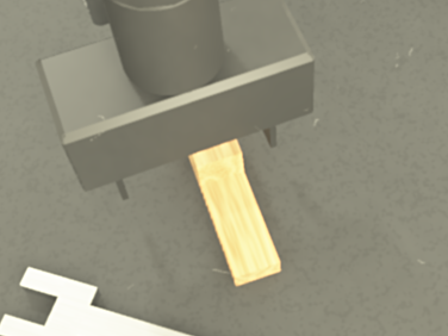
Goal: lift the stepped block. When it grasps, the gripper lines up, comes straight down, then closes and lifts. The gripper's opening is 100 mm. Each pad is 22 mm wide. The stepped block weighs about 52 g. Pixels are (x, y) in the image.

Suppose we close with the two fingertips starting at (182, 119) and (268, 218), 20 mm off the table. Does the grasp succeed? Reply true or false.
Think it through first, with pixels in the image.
Way in: clear.
The fingers overlap it by 19 mm from their tips.
Width at the pads: 53 mm
Once gripped, the pads press on it head-on.
Weight: about 52 g
Center of mass: (221, 175), 23 mm horizontally from the middle of where it's gripped
The pads can hold that.
Answer: true
